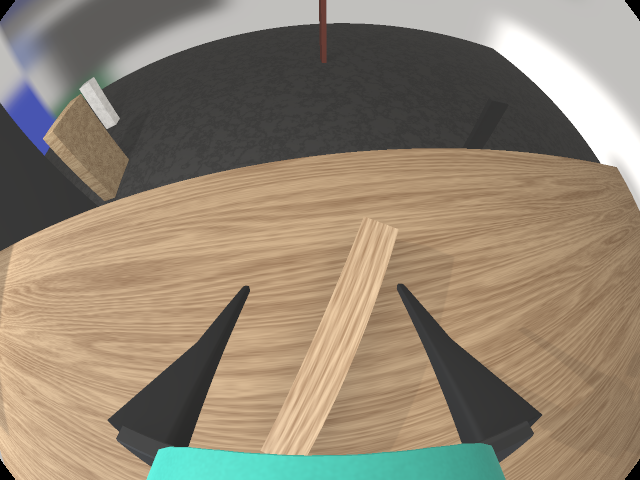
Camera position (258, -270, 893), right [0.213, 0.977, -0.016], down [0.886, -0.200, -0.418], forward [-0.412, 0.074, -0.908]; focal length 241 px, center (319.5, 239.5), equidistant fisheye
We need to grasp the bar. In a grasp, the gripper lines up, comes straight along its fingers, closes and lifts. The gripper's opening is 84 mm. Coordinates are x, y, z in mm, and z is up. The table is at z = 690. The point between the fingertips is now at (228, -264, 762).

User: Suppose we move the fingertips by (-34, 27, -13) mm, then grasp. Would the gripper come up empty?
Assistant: Yes

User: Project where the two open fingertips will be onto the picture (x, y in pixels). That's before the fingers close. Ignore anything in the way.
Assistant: (289, 236) and (411, 235)

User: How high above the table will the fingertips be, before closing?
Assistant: 59 mm
